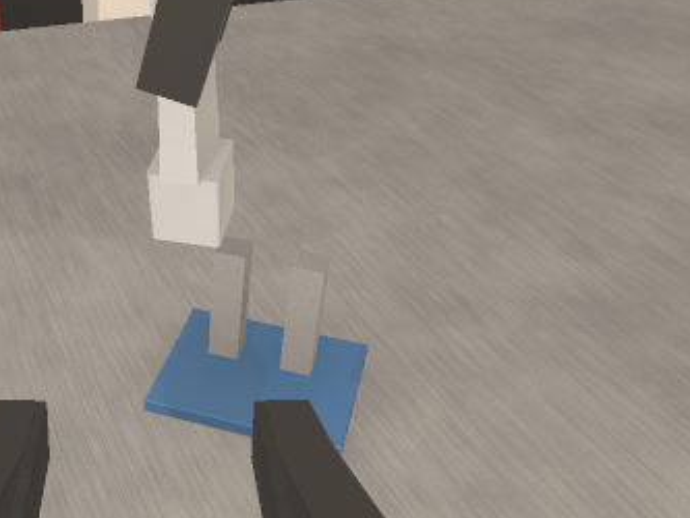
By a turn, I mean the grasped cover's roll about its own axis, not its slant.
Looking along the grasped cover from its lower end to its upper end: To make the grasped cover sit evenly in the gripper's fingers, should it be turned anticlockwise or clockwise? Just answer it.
clockwise
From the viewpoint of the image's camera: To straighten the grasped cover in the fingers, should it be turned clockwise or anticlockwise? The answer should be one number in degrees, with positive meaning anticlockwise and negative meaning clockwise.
+6
